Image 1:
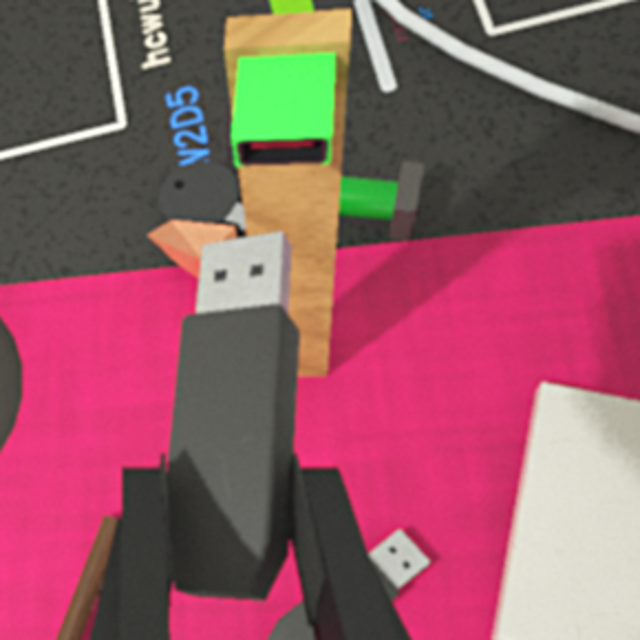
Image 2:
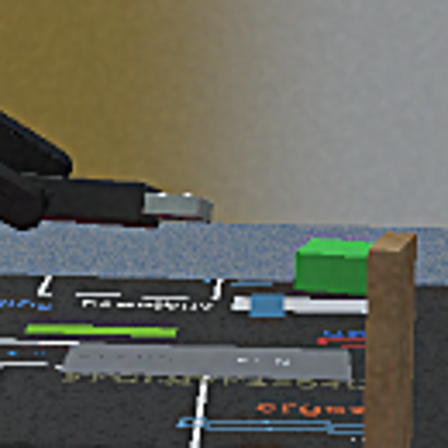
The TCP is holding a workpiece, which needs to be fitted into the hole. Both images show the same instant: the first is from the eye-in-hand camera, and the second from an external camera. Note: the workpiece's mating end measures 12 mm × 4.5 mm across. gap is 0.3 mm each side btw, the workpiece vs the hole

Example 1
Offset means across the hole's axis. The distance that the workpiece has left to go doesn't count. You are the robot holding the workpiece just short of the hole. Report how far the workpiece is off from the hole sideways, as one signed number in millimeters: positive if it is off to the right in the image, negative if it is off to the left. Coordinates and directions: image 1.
-4.2 mm
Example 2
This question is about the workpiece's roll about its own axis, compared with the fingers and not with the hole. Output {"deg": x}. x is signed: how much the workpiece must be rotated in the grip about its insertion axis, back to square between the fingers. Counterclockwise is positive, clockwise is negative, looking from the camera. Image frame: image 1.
{"deg": -29}
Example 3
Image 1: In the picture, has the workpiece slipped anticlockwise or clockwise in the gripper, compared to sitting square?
anticlockwise
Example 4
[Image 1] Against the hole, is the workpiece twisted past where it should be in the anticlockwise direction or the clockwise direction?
anticlockwise
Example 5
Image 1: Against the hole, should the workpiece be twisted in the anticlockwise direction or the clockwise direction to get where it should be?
clockwise
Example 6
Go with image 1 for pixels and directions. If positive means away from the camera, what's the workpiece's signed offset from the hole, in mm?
-8.8 mm
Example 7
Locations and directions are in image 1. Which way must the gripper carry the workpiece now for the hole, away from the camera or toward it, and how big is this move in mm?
Away from the camera, 8.8 mm.
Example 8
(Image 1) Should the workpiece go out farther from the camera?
Yes
